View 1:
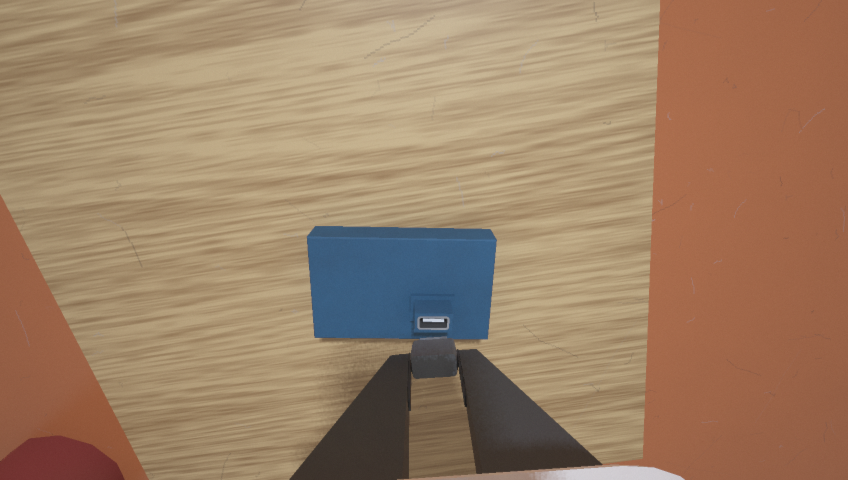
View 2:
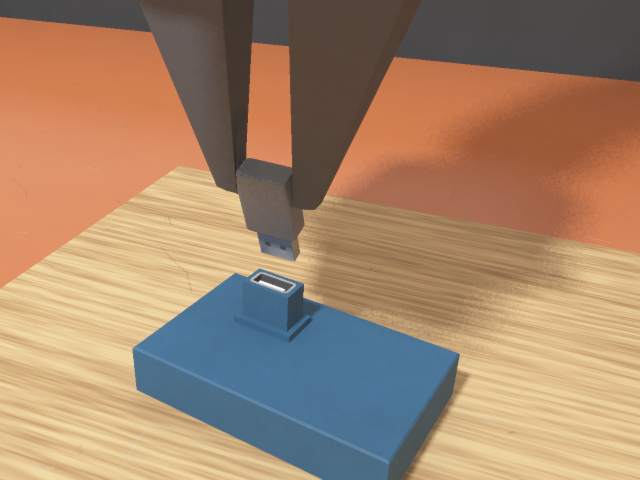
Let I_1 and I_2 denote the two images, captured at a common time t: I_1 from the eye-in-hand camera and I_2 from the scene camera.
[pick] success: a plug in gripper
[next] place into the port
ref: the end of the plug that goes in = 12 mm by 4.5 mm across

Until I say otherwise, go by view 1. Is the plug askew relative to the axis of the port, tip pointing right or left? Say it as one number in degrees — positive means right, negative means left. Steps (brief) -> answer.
Tip at [433, 342]
30 mm back along its center line: [434, 362]
If it were straight, that would be at [437, 389]
The difference has a component of 1.0 px left
At about 2.77 px/mm, that's 1.0 / 2.77 = 0.4 mm
Its back end leans asin(0.4 / 30) = 1° that way, so its tip points right
=> 1
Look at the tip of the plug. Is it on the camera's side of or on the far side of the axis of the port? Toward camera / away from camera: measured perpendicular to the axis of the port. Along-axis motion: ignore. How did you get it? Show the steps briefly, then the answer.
View 1: tip at [433, 342], port at [433, 323]
View 2: tip at [280, 252], port at [273, 282]
Let g be the gap along the axis, d the offset away from view 1's camera, and s the offset to the right in view 1
s ≈ -0.5 mm
In view 1 it looks 8.2 mm out along the axis: 0.52 g + 0.86 d = 8.2
In view 2 it looks 9.5 mm out along the axis: 0.84 g + 0.48 d + 0.24 s = 9.5
Solving: g = 9.2 mm, d = 4.0 mm
=> Far side
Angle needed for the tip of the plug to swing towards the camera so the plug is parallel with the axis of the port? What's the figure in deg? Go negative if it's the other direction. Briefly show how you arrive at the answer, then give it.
If it were straight, the plug would be seen about 34° from end-on
It's seen about 13° from end-on
Its back end leans 34 - 13 = 21° towards the camera, so its tip points away from the camera
=> 21
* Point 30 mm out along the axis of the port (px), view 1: [436, 364]
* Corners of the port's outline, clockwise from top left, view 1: [419, 318], [447, 318], [446, 328], [419, 327]
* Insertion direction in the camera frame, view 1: [-0.02, -0.33, 0.94]
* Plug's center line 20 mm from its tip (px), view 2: [272, 208]
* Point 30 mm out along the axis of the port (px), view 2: [274, 197]
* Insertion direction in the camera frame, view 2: [-0.05, 0.88, 0.48]
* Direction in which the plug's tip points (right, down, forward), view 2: [0.09, 0.67, 0.74]
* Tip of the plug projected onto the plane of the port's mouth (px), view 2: [280, 277]
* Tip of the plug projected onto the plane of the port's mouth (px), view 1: [432, 330]
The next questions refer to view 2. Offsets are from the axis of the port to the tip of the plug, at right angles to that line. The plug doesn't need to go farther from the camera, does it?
No, it doesn't.
